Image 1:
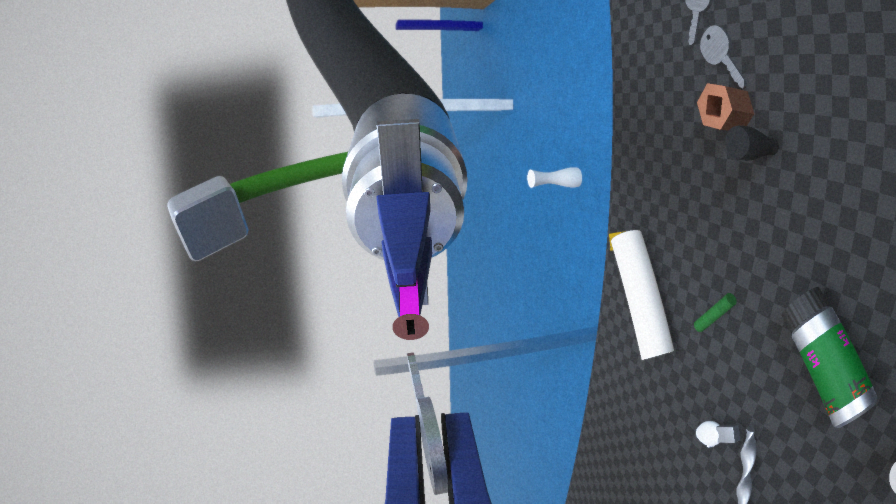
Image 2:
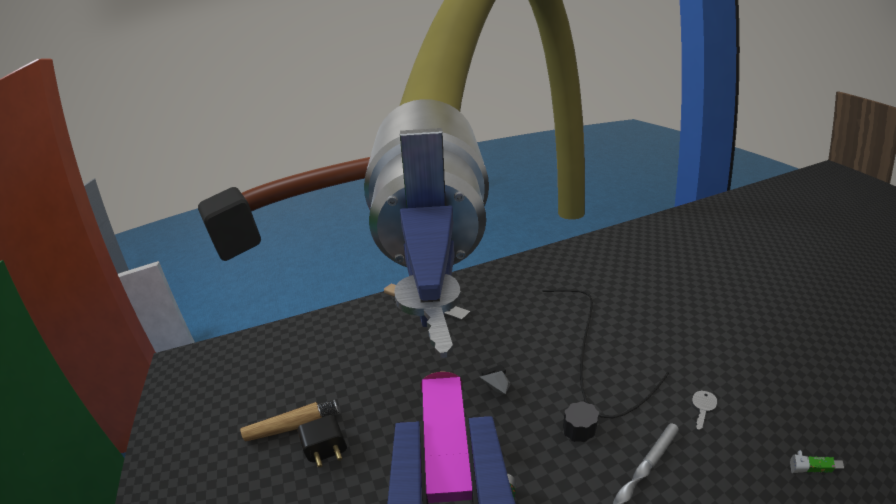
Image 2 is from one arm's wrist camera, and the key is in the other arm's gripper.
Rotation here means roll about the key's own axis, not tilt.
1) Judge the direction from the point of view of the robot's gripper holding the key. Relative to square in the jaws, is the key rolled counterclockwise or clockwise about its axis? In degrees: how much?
0°
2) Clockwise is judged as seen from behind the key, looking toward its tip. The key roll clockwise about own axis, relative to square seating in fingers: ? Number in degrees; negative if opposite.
0
